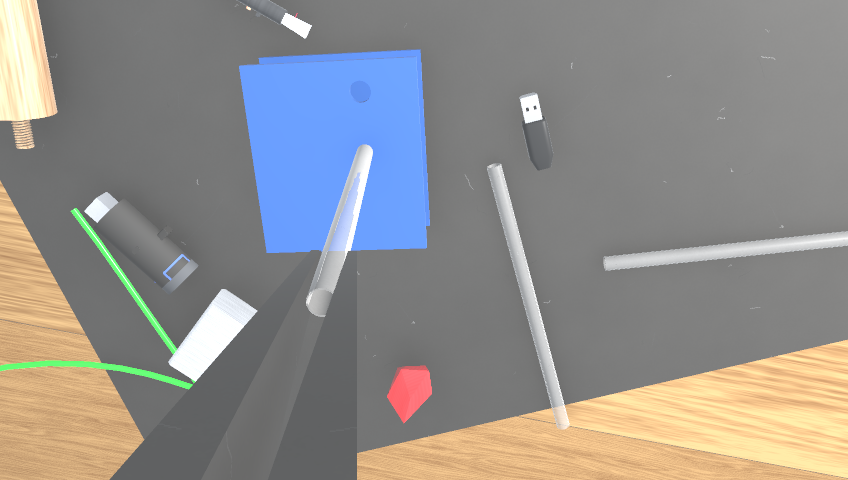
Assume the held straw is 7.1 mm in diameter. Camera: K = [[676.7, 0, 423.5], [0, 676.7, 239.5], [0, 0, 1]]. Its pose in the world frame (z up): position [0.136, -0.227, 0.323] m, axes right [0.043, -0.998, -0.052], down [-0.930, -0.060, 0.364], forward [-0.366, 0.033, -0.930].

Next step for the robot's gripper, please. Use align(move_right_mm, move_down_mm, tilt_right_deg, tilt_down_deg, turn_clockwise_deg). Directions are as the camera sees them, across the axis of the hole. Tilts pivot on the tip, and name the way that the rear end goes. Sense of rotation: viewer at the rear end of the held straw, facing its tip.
align(-1.3, -26.2, -4, 2, 0)

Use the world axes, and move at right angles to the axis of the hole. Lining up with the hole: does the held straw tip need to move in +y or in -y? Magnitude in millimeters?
+y, 2.4 mm

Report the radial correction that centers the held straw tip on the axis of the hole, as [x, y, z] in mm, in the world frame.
[26.1, 2.4, 0.0]

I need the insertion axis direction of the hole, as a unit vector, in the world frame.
[0.00, 0.00, -1.00]
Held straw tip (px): (364, 152)
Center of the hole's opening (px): (360, 91)
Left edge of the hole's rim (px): (349, 91)
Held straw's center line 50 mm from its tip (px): (356, 181)
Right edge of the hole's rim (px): (370, 91)
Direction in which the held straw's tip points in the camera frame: [-0.02, -0.34, 0.94]
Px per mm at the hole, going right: 2.3

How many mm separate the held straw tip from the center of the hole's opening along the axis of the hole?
Hard to tell when looking along the axis: roughly 0 to 15 mm. A look from the side would settle it.
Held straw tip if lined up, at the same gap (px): (359, 91)
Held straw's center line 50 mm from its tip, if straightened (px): (346, 185)
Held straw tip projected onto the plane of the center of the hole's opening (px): (365, 152)
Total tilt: 4.6°
